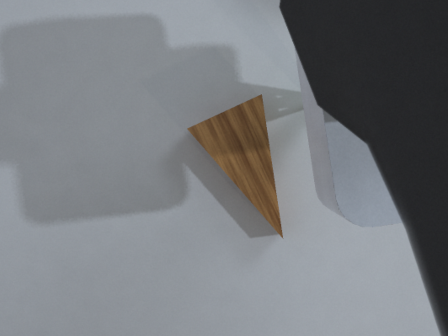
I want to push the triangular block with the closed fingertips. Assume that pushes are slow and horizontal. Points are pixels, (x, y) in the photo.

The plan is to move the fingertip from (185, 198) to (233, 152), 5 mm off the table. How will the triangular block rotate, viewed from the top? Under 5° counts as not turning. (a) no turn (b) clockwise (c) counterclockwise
b
